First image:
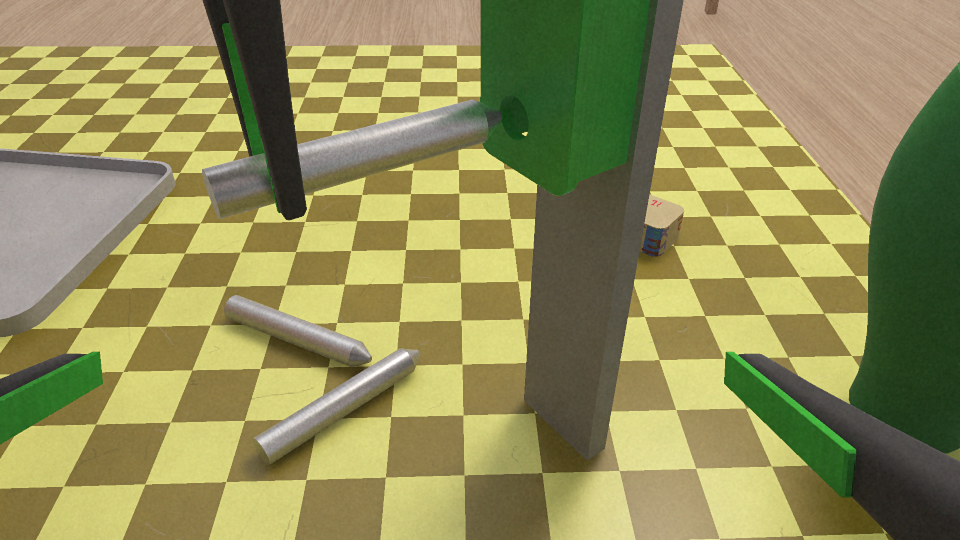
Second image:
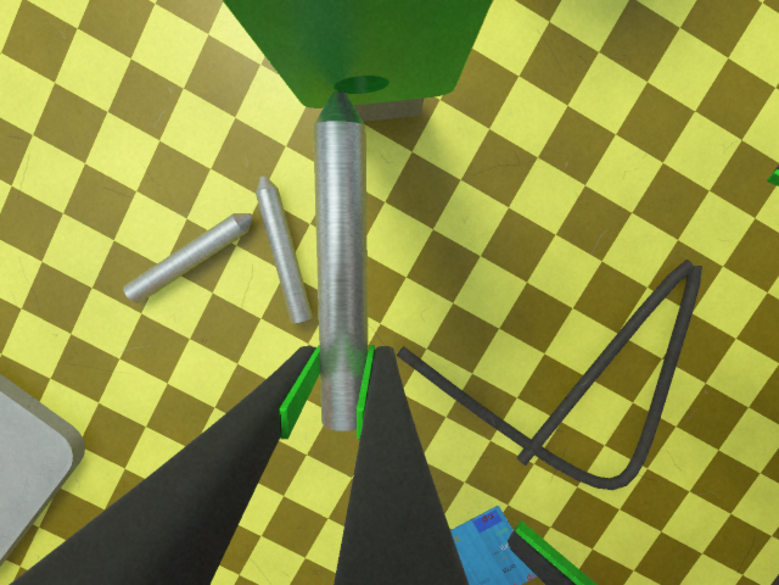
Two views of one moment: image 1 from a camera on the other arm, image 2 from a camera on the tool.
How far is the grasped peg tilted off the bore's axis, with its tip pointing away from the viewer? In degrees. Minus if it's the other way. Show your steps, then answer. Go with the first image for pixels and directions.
If it were straight, the grasped peg would be seen about 56° from end-on
It's seen about 61° from end-on
Its rear end leans 61 - 56 = 5° away from the viewer, so its tip points toward the viewer
Final answer: -5

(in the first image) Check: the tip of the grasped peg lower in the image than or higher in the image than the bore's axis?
Higher

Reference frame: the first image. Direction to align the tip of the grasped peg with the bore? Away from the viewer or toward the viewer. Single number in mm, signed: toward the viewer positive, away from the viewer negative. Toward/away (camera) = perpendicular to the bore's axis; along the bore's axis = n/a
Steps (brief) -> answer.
The first image: tip at (499, 115), bore at (513, 118)
The second image: tip at (339, 93), bore at (361, 85)
Let g be the gap along the axis, d the offset away from the first image's camera, and s the offset downward in the first image
s ≈ -1.9 mm
In the first image it looks 3.7 mm out along the axis: 0.82 g + 0.58 d = 3.7
In the second image it looks -5.3 mm across the axis (right is positive): -0.84 d + 0.54 s = -5.3
Solving: g = 0.9 mm, d = 5.1 mm
Final answer: 5.1

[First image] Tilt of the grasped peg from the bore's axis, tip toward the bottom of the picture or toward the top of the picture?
Down

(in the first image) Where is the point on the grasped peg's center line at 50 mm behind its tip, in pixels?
(331, 161)

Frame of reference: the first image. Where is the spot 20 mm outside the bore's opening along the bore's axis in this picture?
(454, 137)

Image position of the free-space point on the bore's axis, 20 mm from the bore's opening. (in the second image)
(370, 175)

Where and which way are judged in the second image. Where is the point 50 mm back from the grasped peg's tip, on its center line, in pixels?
(343, 307)

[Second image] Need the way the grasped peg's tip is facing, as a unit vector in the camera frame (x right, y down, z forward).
[0.00, -0.99, -0.17]

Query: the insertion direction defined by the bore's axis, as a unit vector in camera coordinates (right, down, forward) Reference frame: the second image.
[-0.09, -0.98, -0.15]

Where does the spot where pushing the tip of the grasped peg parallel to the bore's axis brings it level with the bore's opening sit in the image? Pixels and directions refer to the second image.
(338, 88)

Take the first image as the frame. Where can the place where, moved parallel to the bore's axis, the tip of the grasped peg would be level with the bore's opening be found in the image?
(501, 114)

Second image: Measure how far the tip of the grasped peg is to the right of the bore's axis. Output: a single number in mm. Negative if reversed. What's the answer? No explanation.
-5.3

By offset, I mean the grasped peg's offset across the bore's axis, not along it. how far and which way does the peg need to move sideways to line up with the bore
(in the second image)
5.3 mm right

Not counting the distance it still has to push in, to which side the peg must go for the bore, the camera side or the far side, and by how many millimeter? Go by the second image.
To the camera side, 1.4 mm.
